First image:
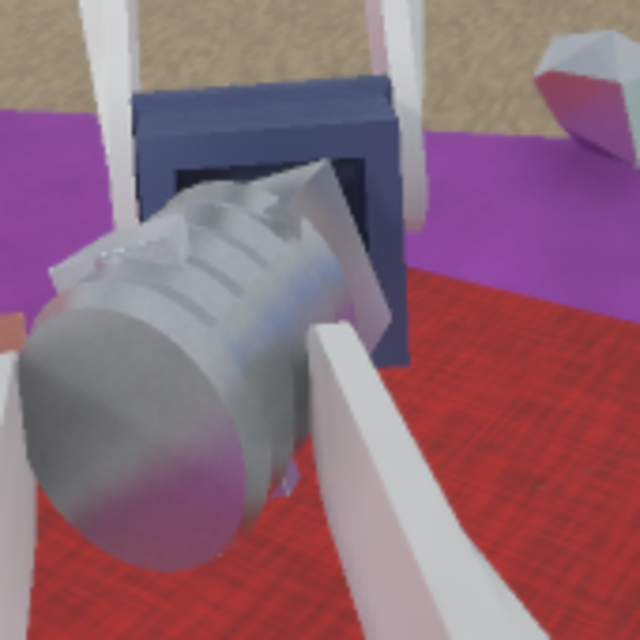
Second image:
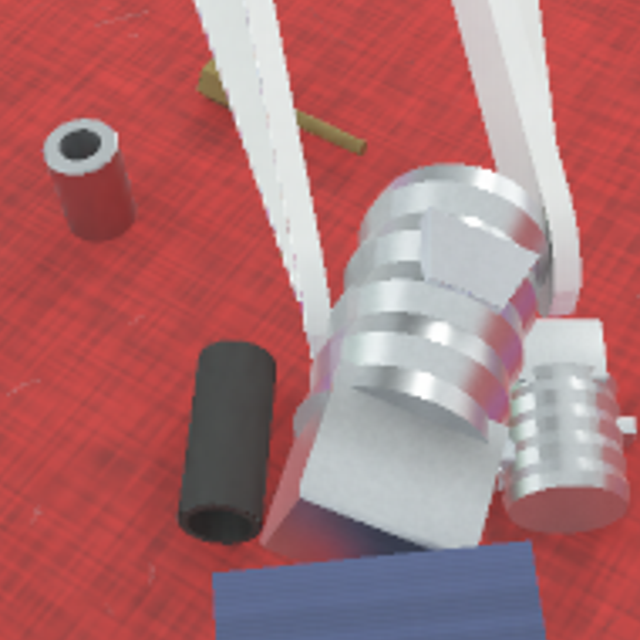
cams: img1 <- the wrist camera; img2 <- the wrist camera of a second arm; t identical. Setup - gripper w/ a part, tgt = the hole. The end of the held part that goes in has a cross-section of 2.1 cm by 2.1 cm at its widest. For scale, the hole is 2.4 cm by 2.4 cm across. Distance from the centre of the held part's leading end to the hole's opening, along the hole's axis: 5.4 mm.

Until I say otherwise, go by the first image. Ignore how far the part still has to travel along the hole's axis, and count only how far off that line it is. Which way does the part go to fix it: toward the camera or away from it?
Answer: Away from the camera, 1.3 mm.
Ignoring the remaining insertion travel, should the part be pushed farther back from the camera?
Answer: Yes.
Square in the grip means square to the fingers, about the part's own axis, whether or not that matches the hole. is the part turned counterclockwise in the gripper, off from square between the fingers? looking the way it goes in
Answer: yes
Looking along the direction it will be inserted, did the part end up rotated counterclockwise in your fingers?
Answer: Yes
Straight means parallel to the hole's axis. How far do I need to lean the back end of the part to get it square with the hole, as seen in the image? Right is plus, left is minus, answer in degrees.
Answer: 22°
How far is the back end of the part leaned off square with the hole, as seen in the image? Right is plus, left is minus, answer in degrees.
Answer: -22°
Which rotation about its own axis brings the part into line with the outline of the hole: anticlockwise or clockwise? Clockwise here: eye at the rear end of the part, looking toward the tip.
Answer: clockwise
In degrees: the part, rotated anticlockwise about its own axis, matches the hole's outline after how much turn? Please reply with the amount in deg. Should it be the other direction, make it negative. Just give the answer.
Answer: -19
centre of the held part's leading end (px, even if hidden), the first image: (285, 256)
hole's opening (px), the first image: (274, 254)
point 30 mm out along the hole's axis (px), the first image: (288, 343)
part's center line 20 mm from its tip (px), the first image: (228, 322)
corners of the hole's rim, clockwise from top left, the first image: (174, 170), (364, 157), (373, 335), (188, 347)
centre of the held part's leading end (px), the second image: (359, 554)
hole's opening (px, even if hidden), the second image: (374, 601)
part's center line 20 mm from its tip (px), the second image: (404, 408)
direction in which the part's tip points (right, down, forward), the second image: [-0.29, 0.88, -0.37]
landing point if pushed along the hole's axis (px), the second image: (363, 599)
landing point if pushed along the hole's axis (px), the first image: (283, 243)
